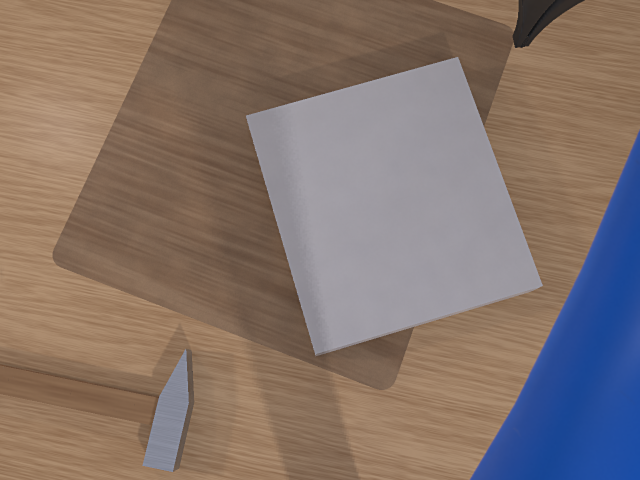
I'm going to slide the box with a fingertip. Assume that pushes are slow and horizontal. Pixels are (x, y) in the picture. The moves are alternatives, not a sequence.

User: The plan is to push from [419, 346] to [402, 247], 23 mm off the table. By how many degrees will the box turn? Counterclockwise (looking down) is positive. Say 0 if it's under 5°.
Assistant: 0

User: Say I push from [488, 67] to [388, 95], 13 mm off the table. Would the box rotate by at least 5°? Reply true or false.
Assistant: true

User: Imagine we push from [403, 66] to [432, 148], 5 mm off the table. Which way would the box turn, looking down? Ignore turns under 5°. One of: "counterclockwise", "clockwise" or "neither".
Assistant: clockwise

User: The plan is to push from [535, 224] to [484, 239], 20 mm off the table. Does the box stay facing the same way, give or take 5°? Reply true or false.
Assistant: false

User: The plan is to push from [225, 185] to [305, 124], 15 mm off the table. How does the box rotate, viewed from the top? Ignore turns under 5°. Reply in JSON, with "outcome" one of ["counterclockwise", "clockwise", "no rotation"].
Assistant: {"outcome": "clockwise"}

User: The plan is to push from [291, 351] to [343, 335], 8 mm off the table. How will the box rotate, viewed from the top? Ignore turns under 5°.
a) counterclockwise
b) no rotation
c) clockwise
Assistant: a
